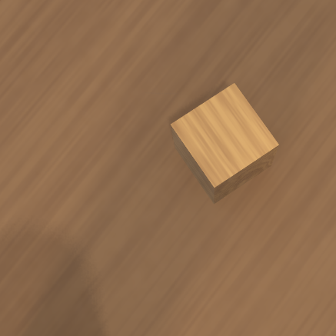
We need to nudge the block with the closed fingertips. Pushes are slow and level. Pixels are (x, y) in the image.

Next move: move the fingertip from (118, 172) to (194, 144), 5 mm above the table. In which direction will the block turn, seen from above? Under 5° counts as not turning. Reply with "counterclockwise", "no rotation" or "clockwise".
clockwise
